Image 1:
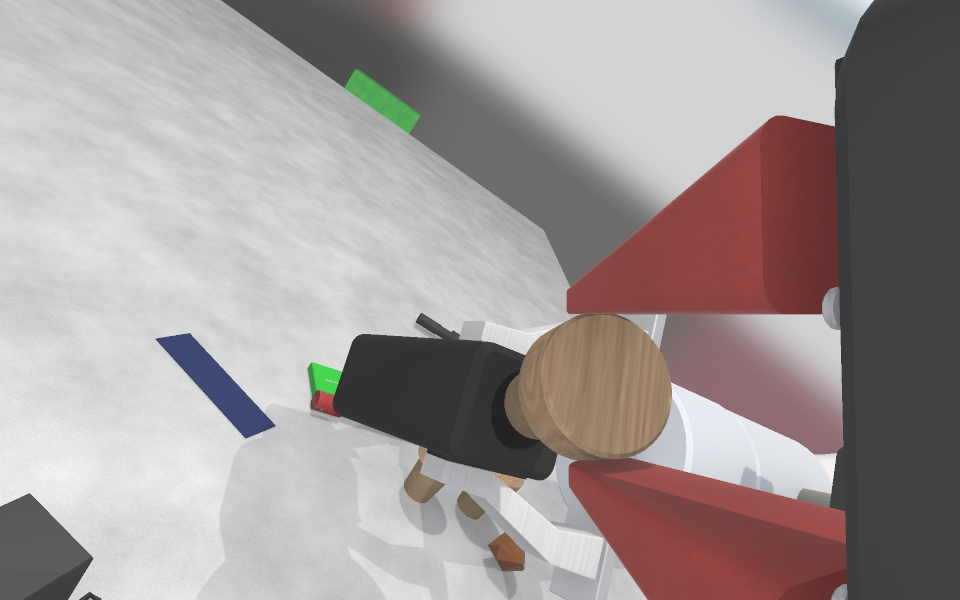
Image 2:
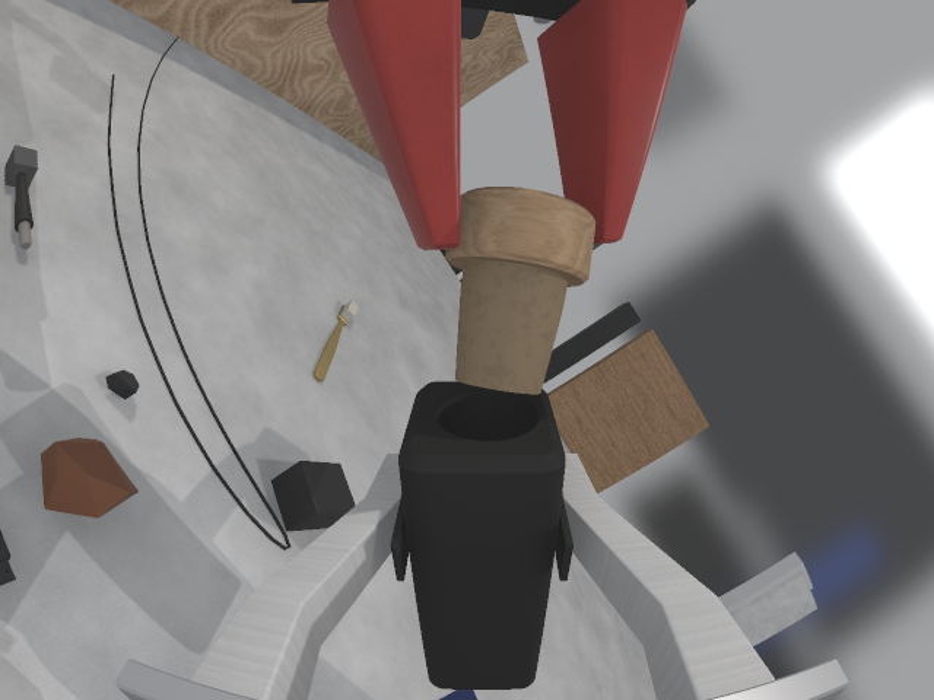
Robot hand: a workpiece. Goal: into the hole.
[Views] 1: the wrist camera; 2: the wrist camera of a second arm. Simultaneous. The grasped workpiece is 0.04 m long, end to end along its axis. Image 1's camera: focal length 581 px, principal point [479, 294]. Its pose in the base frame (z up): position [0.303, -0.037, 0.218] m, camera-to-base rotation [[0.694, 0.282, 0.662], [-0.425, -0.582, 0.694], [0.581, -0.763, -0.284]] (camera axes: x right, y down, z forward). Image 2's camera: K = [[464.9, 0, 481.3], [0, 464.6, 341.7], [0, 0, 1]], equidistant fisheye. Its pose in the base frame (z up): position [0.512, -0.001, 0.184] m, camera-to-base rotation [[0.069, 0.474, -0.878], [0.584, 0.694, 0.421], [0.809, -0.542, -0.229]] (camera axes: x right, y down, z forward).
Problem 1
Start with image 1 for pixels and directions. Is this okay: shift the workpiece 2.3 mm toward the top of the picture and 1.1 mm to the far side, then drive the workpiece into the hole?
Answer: Not yet. That move goes the wrong way. Tilt the workpiece's back end 11° toward the bottom of the picture and 19° to the far side, pivoting on its tip. Move the workpiece 2.3 mm toward the bottom of the picture and 1.1 mm to the far side. Then guide it straight in.

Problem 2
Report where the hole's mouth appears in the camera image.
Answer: [523, 410]

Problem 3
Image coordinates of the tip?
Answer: [536, 404]

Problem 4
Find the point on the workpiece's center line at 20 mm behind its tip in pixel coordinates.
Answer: [569, 394]

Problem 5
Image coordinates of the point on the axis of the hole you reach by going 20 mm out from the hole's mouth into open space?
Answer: [573, 420]

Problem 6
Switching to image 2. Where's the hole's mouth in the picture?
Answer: [487, 413]

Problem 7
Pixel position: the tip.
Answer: [497, 386]

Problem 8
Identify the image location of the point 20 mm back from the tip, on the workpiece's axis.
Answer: [512, 295]

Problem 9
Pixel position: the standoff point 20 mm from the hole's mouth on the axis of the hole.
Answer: [488, 327]

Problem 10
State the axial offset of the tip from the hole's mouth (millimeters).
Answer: 6.1 mm

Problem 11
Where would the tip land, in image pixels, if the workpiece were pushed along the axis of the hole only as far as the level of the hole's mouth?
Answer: [497, 411]

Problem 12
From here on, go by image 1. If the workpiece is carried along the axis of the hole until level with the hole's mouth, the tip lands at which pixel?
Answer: [522, 401]

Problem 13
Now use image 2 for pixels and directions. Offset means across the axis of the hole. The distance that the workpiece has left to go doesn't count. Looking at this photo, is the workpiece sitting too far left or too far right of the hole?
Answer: It's sitting too far right.

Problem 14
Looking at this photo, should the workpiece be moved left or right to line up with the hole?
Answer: It should be moved left.
